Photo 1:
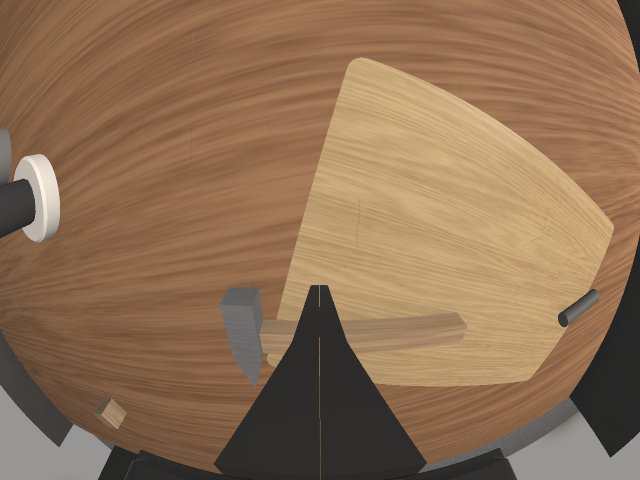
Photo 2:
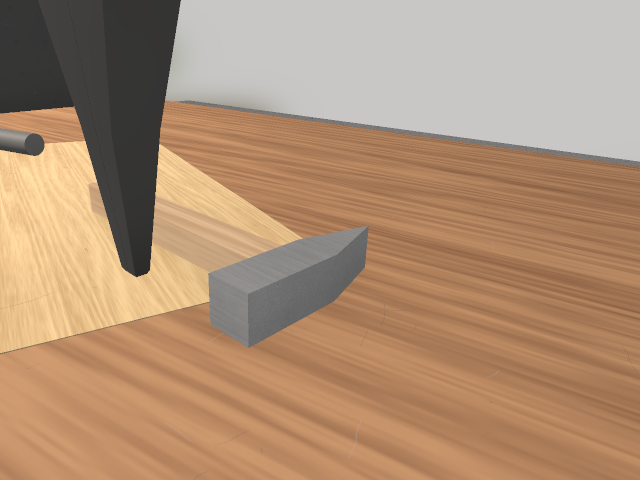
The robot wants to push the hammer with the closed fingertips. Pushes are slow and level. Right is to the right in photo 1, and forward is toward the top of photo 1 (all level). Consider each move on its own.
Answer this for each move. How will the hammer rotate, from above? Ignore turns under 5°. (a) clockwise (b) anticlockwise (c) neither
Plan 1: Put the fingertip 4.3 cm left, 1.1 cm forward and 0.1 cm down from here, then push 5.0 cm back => c
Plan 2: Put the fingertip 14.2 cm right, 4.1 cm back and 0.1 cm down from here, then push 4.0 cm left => c
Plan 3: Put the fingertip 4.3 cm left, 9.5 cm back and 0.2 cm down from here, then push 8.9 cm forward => b
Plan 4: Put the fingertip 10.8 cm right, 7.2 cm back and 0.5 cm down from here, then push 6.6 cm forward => b
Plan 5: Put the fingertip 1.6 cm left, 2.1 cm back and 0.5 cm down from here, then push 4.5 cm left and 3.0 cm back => c
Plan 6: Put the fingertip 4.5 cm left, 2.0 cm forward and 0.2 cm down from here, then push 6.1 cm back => c
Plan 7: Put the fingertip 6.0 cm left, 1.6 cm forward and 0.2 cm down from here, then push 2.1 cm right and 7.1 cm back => c
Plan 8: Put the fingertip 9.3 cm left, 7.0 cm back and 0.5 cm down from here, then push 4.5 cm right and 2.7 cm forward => c
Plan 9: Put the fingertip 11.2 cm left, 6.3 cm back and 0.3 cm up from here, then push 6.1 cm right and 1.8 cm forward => c
